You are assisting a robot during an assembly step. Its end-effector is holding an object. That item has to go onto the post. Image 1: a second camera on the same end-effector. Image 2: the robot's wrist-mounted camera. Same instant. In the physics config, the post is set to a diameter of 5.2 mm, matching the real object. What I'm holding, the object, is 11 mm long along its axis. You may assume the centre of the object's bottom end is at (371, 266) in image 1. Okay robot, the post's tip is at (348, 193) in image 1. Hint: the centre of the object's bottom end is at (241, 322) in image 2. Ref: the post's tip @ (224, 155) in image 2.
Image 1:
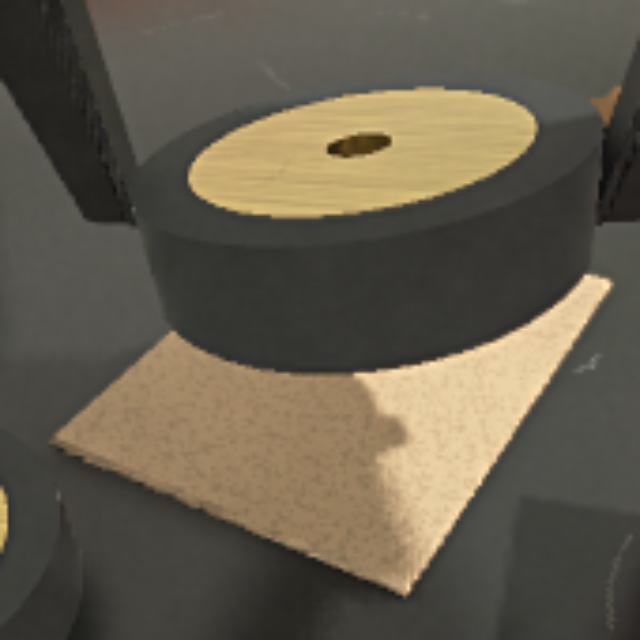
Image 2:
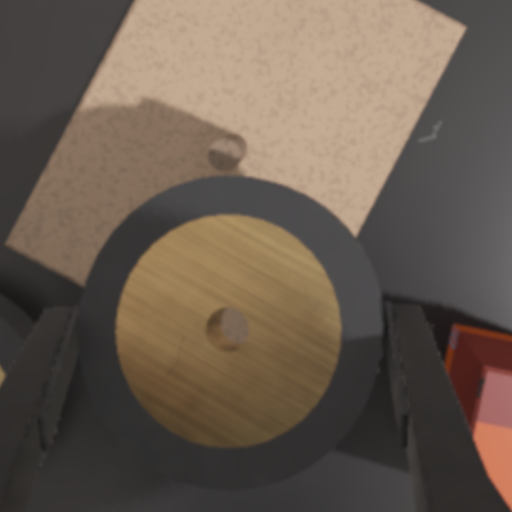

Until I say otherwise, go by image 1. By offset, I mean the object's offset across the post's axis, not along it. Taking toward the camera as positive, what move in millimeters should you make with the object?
-25.0 mm

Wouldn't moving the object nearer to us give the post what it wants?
No

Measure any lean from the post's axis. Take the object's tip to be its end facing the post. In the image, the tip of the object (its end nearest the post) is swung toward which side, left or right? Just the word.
right

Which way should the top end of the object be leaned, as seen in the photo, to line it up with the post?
Right

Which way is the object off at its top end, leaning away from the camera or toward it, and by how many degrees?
Away from the camera, 7°

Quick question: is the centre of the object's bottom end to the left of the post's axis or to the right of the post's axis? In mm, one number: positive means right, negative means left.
+2.6
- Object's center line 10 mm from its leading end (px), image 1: (360, 160)
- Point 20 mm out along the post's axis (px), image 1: (348, 0)
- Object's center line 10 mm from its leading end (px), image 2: (228, 328)
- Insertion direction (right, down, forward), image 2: [-0.01, 0.00, 1.00]
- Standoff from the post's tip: 5.1 mm
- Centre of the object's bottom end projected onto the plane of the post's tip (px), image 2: (242, 315)
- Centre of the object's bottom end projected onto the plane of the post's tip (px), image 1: (370, 311)
